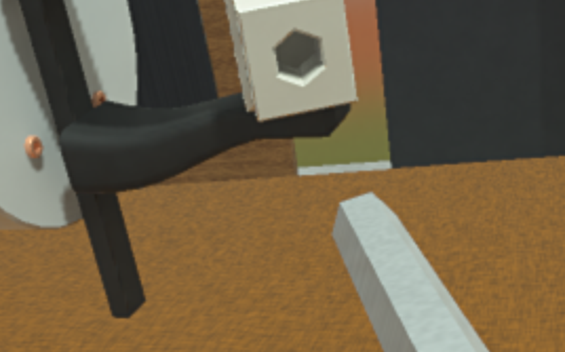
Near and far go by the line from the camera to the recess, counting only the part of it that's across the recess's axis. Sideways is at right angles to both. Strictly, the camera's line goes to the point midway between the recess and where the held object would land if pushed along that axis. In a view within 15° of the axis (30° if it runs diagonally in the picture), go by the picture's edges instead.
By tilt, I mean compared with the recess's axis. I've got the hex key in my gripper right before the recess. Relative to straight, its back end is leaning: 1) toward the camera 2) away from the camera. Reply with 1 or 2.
1

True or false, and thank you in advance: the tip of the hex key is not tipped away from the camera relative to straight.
False

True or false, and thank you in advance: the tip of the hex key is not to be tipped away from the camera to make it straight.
True

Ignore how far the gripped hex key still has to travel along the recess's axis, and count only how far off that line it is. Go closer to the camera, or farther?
Closer.

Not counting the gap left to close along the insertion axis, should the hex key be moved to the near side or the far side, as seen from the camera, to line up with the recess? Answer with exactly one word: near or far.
near

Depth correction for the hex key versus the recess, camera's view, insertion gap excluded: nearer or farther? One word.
nearer

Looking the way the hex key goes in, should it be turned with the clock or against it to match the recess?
Against it

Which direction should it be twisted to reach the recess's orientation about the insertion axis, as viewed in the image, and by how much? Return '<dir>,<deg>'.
counterclockwise,23
